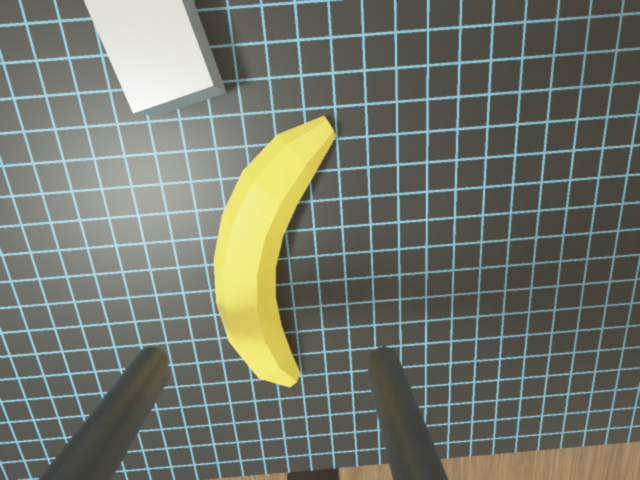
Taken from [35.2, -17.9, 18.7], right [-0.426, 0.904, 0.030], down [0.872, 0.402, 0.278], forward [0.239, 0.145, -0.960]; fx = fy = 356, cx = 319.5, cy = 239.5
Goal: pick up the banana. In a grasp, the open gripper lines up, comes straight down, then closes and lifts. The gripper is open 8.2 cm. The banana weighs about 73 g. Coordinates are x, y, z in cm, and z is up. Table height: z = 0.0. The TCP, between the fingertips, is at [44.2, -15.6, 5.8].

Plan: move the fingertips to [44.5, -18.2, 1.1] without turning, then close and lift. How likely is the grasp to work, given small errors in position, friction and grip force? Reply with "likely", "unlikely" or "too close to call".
too close to call

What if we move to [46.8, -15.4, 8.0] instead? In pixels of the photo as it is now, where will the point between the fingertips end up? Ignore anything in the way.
[239, 457]

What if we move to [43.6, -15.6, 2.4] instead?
[281, 314]
